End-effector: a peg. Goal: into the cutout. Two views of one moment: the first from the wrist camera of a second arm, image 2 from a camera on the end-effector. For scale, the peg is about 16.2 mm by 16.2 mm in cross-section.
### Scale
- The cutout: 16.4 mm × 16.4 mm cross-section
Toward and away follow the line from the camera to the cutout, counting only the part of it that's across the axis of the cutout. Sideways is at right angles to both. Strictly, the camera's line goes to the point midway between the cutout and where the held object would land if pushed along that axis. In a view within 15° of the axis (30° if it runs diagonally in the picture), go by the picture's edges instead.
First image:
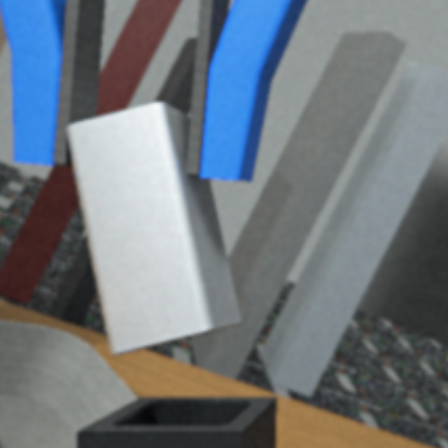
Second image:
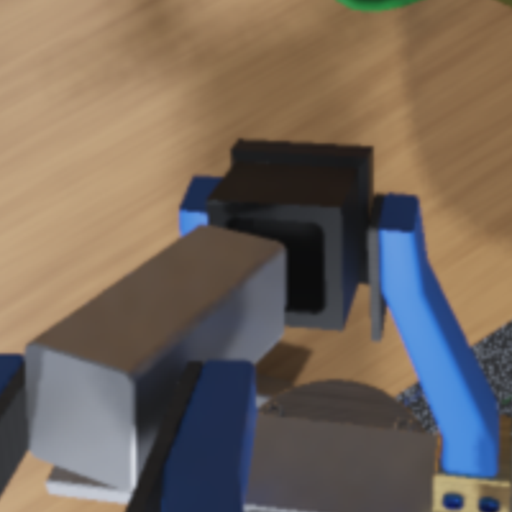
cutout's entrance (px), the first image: (186, 412)
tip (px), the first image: (180, 339)
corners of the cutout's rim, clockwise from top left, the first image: (110, 425), (153, 400), (253, 400), (224, 425)
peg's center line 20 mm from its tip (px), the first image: (155, 218)
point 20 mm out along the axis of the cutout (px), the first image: (189, 282)
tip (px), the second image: (240, 279)
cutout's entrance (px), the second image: (275, 266)
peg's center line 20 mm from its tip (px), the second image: (161, 346)
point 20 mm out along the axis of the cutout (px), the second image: (237, 337)
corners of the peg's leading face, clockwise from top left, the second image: (196, 221), (287, 242), (284, 339), (196, 314)
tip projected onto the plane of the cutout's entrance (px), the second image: (260, 245)
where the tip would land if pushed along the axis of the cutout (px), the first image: (179, 406)

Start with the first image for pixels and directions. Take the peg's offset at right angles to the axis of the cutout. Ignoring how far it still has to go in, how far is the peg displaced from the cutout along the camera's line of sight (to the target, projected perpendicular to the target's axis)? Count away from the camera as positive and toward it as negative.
+4.3 mm

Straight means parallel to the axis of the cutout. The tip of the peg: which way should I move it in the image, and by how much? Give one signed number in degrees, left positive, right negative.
12°

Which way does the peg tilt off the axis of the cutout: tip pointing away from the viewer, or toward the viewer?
toward

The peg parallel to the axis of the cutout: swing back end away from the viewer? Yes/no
no

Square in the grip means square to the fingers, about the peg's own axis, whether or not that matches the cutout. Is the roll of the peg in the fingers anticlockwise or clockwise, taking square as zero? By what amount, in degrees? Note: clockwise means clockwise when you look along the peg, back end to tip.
3 degrees clockwise
